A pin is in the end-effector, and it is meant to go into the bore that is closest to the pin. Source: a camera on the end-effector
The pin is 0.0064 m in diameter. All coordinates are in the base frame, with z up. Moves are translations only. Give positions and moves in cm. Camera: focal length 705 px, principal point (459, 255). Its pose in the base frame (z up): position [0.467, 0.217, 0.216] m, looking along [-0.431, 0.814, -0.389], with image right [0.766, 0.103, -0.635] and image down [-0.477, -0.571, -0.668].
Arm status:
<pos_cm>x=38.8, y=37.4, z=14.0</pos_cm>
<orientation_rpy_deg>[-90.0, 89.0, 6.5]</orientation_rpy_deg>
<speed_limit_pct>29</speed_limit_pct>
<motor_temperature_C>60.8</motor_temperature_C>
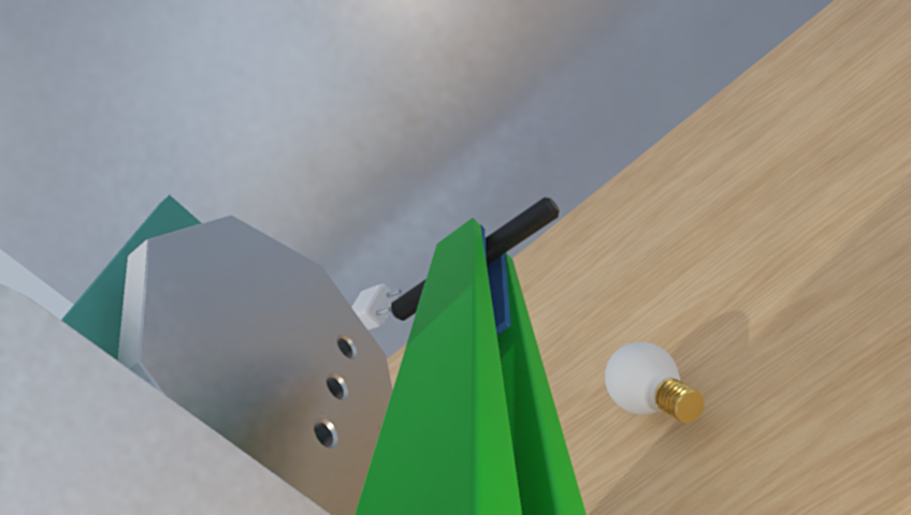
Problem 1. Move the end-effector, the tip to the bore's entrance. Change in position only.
x=-1.9, y=-0.2, z=0.0
